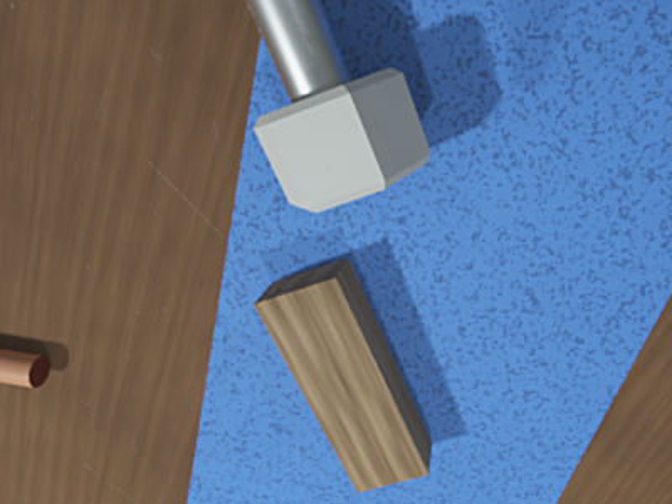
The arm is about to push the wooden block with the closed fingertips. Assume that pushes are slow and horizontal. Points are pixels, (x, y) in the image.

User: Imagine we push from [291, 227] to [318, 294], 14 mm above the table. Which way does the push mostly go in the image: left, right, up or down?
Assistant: down

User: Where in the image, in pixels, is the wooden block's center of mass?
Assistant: [352, 382]

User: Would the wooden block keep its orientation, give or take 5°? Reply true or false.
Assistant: true
